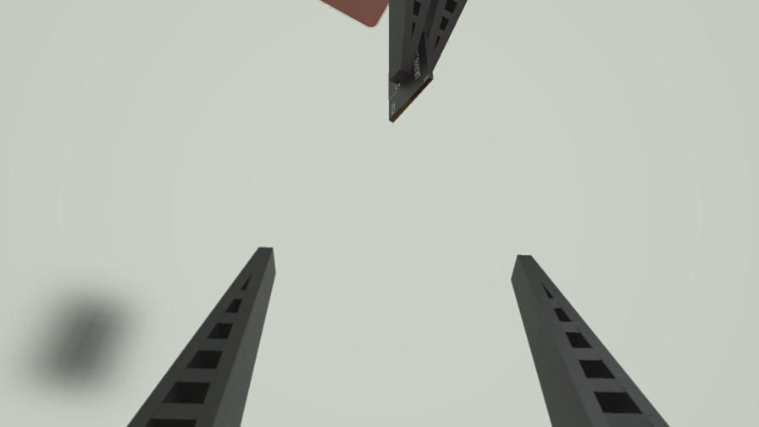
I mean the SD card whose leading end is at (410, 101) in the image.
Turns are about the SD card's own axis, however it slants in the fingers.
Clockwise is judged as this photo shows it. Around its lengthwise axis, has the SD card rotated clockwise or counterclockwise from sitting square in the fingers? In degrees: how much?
Clockwise, 6°
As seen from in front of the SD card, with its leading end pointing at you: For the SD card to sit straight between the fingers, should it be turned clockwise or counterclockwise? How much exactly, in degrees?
Counterclockwise, 6°
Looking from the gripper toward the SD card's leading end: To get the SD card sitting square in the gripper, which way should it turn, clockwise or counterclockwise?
Clockwise
